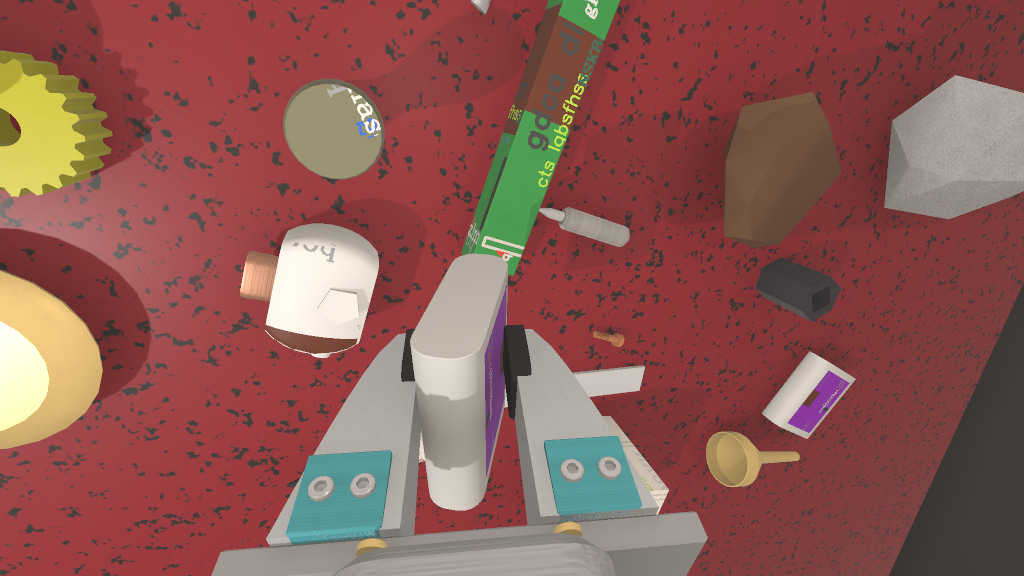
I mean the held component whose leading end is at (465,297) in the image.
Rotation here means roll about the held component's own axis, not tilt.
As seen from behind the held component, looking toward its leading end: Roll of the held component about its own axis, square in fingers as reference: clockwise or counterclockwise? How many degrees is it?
Counterclockwise, 14.8 deg

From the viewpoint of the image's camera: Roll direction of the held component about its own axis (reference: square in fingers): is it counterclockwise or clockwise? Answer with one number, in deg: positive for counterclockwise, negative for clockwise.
-14.8

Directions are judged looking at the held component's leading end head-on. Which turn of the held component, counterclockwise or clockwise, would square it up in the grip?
Counterclockwise

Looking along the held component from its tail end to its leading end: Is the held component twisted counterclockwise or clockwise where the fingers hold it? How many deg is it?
Counterclockwise, 14.8 deg
